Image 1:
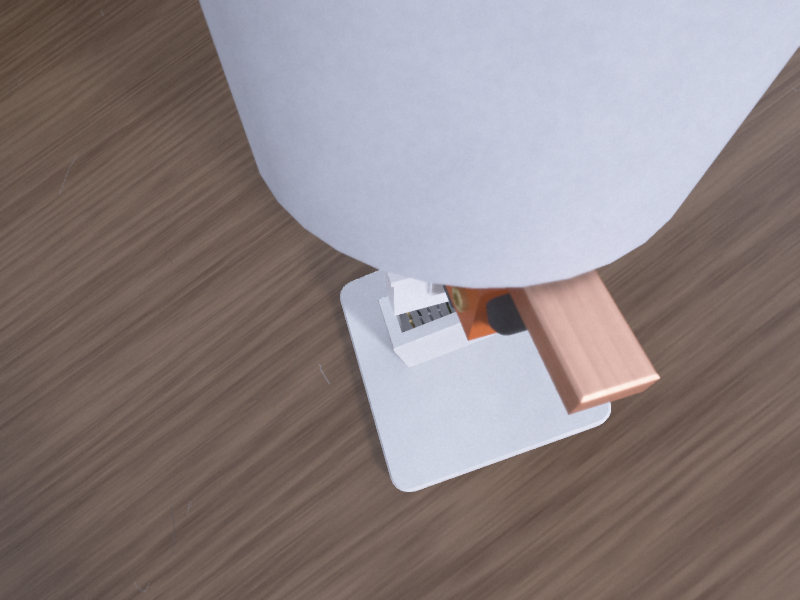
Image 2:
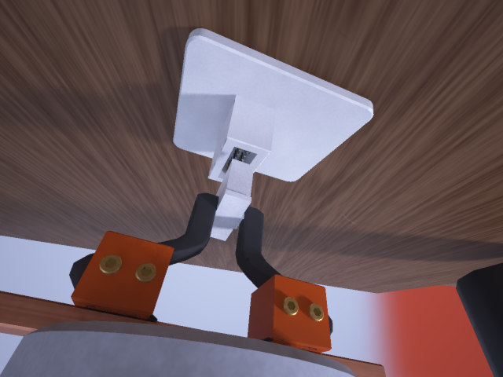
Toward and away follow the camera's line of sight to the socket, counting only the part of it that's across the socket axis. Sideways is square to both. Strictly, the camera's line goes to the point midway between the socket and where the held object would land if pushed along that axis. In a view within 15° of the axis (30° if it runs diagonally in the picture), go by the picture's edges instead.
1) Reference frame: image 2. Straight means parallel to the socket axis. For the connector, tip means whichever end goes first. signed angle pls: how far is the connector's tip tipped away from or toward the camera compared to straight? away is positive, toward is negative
+15°
